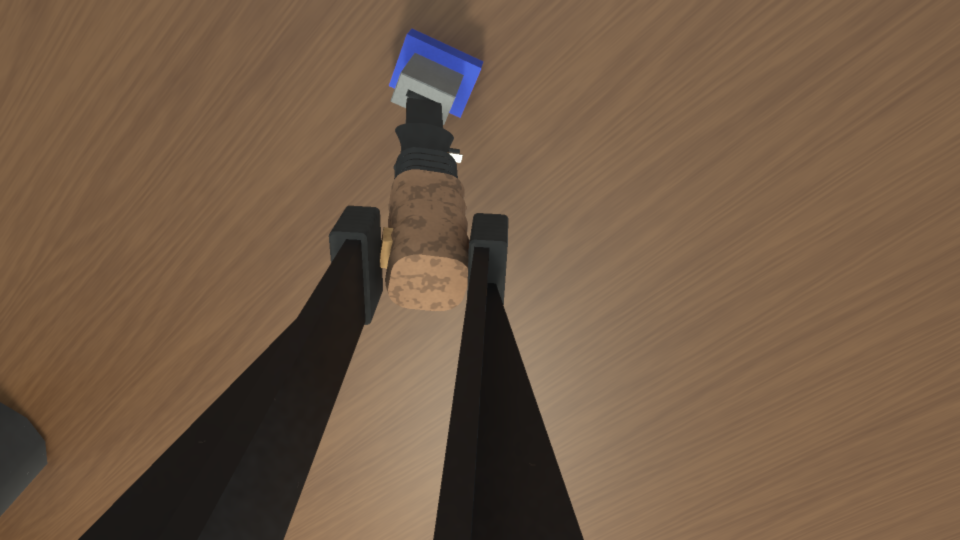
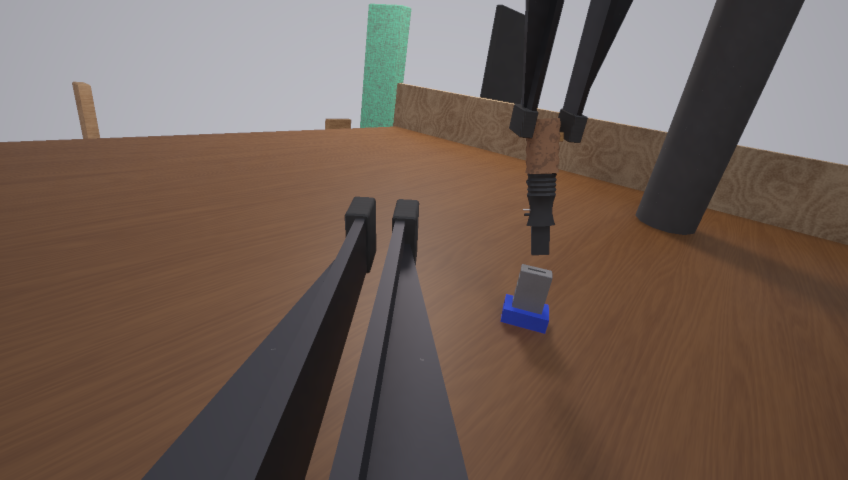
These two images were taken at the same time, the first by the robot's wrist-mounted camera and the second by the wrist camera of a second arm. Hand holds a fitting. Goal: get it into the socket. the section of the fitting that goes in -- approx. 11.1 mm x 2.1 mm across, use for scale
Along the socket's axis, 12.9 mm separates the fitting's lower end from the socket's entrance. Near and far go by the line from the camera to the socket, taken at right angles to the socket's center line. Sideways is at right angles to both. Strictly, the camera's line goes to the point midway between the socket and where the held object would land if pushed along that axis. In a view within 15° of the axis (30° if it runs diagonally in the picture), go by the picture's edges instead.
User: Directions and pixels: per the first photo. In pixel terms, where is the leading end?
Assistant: (423, 102)

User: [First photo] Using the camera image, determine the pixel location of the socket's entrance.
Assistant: (422, 99)

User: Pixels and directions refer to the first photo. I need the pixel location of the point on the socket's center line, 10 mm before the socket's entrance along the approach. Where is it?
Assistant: (417, 108)

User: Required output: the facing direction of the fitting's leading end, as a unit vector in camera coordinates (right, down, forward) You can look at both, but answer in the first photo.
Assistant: [-0.08, -0.68, 0.73]

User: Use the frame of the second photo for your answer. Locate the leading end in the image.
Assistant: (540, 254)

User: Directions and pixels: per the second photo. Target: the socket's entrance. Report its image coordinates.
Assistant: (537, 270)

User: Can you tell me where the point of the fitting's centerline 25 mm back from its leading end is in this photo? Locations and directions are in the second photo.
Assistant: (540, 215)

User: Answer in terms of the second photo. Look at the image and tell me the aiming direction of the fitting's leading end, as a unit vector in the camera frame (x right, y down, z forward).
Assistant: [0.05, 0.97, 0.24]

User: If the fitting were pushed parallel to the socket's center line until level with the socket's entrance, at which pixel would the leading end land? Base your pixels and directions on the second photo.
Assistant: (534, 272)

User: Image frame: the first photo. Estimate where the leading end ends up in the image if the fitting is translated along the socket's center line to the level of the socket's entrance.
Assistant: (429, 91)

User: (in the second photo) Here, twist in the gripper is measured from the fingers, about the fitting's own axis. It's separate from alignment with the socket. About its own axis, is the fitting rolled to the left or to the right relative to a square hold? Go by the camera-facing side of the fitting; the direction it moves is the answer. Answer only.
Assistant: Left

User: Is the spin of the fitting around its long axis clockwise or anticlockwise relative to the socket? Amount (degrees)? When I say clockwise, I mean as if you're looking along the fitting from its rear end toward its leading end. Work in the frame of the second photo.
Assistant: Anticlockwise, 10.4 degrees

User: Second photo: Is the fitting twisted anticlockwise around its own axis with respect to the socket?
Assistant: Yes

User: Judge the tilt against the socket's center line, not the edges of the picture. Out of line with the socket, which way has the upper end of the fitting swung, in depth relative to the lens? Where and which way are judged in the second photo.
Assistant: Away from the lens

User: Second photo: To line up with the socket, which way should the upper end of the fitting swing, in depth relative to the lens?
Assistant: Toward the lens

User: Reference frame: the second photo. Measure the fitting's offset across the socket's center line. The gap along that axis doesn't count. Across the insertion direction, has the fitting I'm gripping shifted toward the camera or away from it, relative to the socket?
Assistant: It has shifted toward the camera.

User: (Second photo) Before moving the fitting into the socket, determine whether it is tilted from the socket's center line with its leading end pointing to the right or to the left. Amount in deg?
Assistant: Right, 13.4 degrees

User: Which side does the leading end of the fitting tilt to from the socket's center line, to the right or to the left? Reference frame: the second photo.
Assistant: Right

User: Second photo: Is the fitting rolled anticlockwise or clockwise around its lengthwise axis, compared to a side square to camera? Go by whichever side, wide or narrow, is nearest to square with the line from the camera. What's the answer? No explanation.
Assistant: Anticlockwise
